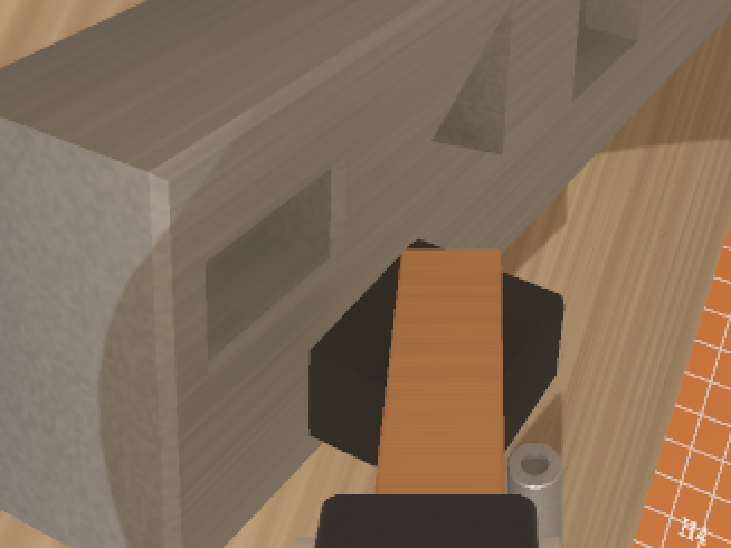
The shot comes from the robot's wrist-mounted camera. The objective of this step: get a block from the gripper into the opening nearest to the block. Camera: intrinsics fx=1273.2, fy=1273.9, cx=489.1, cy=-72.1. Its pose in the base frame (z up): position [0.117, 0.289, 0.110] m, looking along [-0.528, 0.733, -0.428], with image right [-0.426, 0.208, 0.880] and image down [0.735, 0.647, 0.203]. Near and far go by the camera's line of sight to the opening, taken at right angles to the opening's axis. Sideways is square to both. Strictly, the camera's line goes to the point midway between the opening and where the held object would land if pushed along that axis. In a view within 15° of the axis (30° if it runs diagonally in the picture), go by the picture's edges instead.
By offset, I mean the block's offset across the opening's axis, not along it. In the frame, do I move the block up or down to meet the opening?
up
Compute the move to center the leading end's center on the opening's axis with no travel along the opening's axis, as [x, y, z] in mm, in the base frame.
[-2.5, -4.3, 0.0]
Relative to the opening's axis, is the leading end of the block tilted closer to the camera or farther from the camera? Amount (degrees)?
Closer, 3 degrees
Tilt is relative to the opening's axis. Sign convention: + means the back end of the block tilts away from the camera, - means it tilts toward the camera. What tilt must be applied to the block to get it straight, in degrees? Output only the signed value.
-3
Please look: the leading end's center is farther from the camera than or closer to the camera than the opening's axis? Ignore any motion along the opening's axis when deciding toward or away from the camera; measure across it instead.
Farther
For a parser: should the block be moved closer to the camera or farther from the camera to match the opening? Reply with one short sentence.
It should be moved closer to the camera.
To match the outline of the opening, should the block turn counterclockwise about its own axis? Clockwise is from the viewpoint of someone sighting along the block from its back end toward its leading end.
No
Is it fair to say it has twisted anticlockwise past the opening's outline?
Yes
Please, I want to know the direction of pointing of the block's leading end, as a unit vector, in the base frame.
[-0.01, -0.05, -1.00]
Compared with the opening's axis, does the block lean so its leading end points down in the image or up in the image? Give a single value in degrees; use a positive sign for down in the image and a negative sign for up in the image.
-1
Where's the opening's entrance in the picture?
(281, 263)
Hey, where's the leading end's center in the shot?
(361, 329)
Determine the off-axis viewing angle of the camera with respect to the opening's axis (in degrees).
60 degrees
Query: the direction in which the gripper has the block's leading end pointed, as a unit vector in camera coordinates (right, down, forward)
[-0.89, -0.24, 0.39]
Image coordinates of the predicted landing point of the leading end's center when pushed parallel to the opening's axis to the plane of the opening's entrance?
(282, 298)
